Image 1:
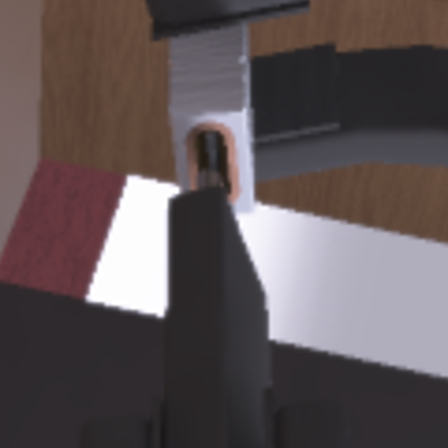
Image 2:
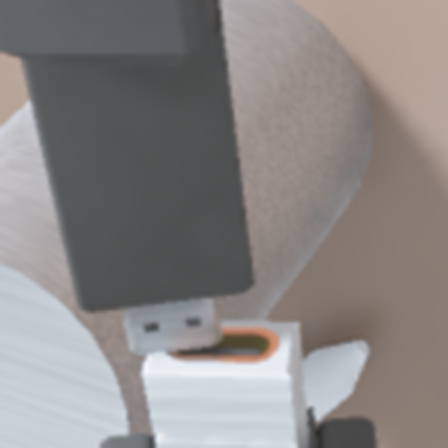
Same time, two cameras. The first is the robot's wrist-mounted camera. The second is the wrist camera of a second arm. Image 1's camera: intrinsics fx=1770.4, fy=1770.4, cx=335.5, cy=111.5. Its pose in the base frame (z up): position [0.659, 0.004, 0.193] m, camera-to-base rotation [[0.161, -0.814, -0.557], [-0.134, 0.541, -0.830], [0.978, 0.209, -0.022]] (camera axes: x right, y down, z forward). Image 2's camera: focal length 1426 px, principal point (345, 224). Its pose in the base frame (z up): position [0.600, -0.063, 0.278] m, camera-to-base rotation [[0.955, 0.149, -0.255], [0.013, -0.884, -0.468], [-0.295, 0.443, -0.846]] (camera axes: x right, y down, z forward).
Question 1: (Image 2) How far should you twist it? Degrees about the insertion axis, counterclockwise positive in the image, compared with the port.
-13
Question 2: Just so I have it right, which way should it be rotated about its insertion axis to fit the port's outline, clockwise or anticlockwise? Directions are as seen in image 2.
Clockwise
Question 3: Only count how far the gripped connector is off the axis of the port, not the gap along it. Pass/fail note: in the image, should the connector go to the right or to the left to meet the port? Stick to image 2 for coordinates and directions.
To the right
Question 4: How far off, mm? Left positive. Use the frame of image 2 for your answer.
3.9 mm
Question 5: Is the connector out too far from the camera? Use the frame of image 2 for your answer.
Yes
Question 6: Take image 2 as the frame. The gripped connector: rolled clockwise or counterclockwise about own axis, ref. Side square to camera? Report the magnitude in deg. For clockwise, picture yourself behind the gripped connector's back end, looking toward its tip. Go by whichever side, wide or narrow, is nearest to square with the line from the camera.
clockwise, 4°
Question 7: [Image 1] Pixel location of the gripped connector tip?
(217, 200)
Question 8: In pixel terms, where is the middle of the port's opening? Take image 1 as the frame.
(213, 166)
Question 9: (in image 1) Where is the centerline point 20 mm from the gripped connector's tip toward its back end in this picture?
(220, 341)
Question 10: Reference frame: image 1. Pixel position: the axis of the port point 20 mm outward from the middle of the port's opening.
(214, 304)
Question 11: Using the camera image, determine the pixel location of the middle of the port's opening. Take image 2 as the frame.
(221, 344)
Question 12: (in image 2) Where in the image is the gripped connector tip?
(176, 342)
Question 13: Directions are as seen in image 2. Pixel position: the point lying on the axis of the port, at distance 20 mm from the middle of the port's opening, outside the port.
(196, 165)
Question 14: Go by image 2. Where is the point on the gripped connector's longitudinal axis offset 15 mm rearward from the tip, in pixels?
(153, 212)
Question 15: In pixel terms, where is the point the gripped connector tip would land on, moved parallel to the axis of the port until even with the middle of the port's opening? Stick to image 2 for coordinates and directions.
(176, 344)
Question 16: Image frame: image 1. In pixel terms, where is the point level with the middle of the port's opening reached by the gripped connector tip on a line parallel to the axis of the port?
(217, 199)
